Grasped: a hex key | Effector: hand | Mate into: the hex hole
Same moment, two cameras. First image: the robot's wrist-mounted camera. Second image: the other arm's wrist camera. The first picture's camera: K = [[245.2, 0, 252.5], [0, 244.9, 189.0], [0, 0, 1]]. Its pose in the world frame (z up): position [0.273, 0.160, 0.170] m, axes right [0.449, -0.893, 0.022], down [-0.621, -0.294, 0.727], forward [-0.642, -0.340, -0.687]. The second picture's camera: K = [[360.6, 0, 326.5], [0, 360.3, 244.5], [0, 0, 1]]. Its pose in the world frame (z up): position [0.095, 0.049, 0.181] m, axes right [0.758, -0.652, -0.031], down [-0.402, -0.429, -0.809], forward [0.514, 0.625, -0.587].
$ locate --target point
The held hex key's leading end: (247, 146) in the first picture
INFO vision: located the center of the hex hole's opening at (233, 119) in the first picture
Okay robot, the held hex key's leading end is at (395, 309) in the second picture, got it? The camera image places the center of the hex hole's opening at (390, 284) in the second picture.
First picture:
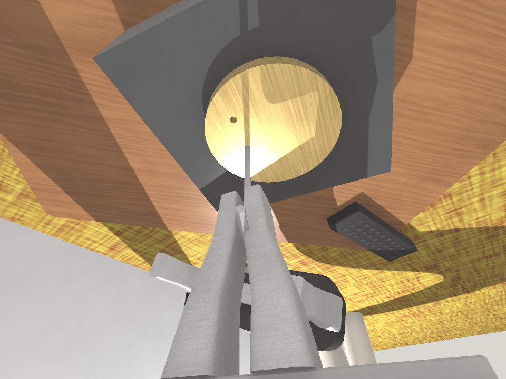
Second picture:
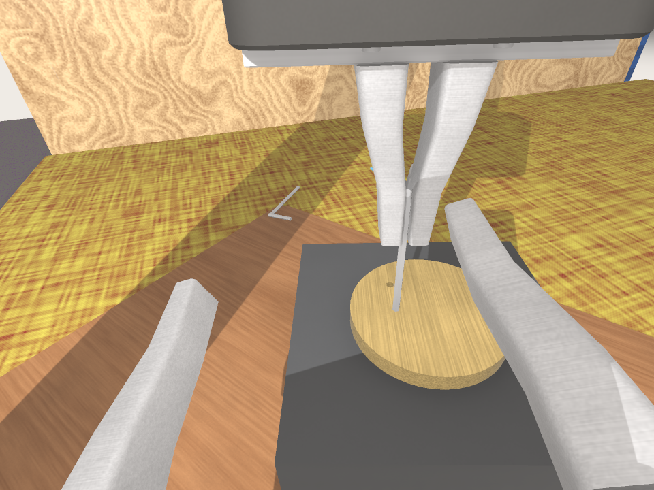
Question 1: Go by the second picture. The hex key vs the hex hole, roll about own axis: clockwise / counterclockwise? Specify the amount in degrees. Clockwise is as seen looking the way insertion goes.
Can't tell exactly from this view: somewhere between 46° clockwise and 7° clockwise. I'd look again from closer, or from another side.
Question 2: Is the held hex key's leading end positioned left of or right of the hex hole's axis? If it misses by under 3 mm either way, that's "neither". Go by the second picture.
Right
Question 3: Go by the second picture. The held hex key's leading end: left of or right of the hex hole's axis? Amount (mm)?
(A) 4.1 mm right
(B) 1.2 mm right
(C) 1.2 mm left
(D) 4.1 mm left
A
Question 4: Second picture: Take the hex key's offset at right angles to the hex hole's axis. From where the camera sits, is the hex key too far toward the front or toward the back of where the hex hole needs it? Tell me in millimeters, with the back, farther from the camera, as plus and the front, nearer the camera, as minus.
-18.0 mm
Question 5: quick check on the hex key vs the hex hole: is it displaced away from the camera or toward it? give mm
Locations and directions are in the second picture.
toward the camera, 18.0 mm
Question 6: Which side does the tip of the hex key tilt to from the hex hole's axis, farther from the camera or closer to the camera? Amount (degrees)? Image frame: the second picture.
0°
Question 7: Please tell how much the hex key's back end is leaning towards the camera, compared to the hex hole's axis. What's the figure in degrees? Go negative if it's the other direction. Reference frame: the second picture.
0
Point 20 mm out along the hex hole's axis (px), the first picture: (232, 142)
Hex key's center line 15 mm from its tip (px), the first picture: (247, 163)
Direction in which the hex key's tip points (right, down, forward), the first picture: [-0.02, -0.73, 0.68]
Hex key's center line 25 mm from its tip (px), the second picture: (400, 269)
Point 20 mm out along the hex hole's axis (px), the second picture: (393, 254)
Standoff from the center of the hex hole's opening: 0.9 mm
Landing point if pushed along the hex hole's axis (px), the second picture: (395, 310)
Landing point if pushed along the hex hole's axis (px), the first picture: (247, 145)
